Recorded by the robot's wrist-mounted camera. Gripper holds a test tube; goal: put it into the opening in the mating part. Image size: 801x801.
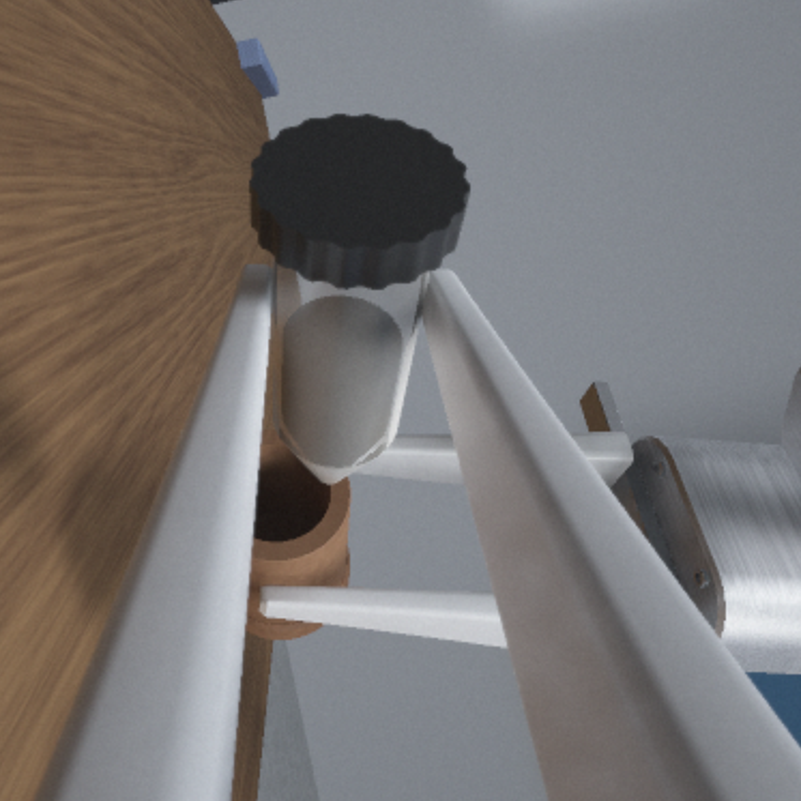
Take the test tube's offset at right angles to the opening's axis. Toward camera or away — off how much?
12 mm toward the camera.
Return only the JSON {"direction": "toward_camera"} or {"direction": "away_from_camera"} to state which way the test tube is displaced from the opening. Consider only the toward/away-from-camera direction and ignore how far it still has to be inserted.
{"direction": "toward_camera"}
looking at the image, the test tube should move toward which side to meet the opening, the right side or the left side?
the left side
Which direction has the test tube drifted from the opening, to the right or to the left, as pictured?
It has drifted to the right.
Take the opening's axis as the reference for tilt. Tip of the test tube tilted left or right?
Left
